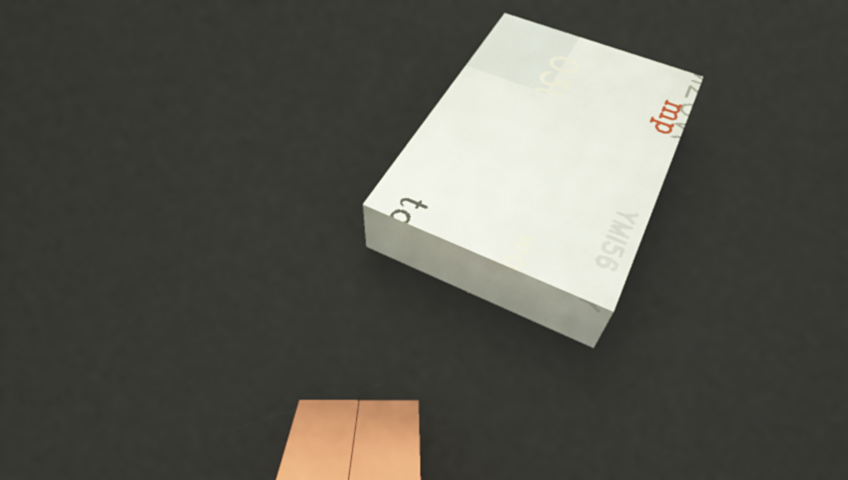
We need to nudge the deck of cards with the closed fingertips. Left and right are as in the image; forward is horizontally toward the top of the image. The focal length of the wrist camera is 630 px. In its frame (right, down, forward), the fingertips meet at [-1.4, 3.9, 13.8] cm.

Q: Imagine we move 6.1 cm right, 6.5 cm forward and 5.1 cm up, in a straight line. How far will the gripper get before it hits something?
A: All the way

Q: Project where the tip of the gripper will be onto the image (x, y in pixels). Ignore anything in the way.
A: [647, 44]
